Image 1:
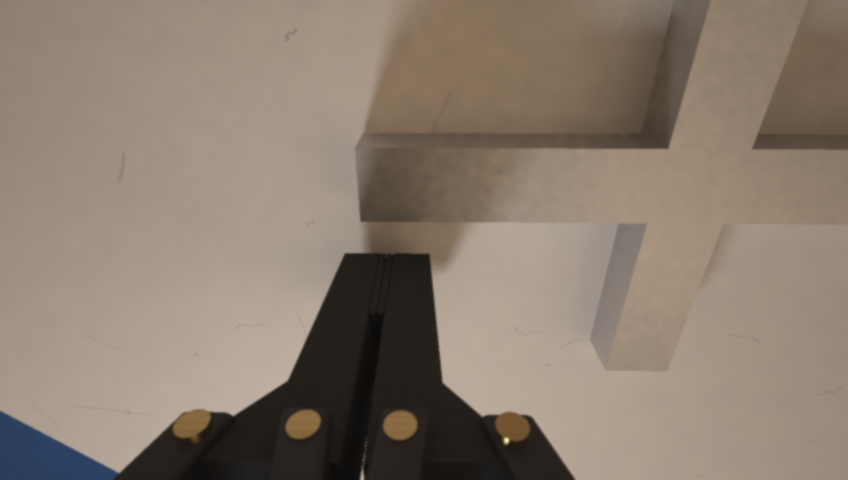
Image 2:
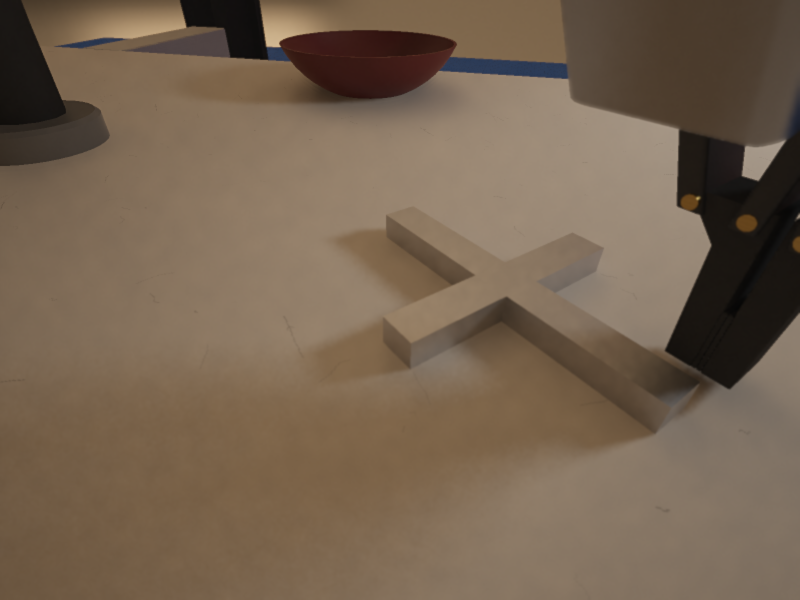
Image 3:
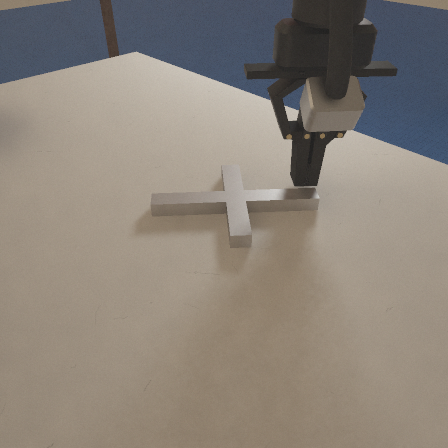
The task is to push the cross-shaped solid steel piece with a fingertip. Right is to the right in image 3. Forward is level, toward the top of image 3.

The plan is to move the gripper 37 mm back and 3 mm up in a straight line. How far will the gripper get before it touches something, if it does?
About 12 mm
